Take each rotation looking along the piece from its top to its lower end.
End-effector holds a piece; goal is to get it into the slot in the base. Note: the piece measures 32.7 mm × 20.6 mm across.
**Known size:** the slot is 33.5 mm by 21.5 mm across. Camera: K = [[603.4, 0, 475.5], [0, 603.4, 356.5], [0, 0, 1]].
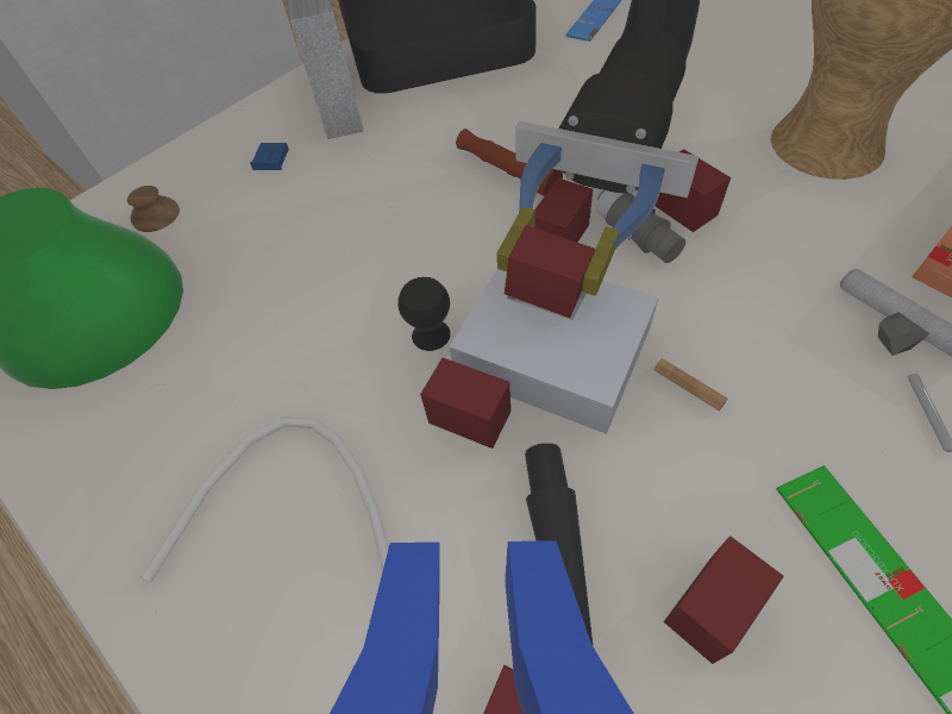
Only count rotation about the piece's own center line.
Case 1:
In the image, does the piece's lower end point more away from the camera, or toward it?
Away
